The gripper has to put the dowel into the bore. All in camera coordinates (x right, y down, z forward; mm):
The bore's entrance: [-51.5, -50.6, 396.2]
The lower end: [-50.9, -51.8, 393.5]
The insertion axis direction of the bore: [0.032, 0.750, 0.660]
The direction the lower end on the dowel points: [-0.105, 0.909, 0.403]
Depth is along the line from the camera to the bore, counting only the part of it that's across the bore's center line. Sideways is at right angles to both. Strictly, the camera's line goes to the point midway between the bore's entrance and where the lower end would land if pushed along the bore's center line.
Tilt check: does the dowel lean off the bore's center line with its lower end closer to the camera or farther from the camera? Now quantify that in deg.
closer, 16 deg
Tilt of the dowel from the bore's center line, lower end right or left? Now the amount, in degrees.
left, 11 deg
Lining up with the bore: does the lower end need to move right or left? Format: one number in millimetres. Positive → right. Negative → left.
0
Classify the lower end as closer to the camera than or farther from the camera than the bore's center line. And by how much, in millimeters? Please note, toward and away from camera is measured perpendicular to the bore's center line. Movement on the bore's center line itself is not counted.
closer, 1 mm
